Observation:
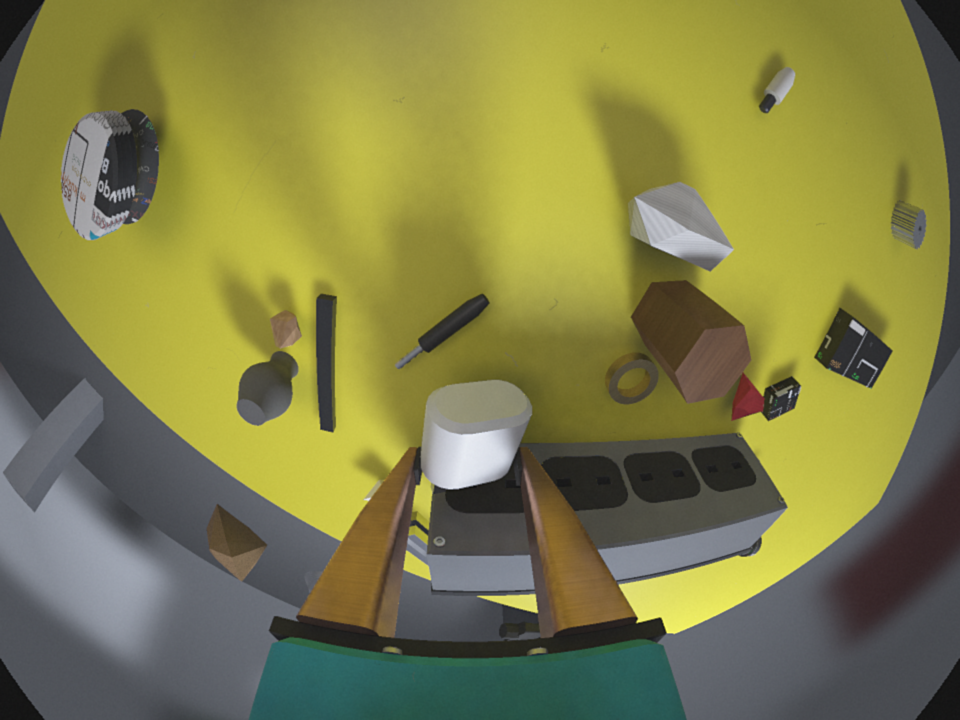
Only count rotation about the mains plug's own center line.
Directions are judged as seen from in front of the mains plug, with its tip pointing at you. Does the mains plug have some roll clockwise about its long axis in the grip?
yes
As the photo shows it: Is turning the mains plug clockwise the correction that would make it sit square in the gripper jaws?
yes
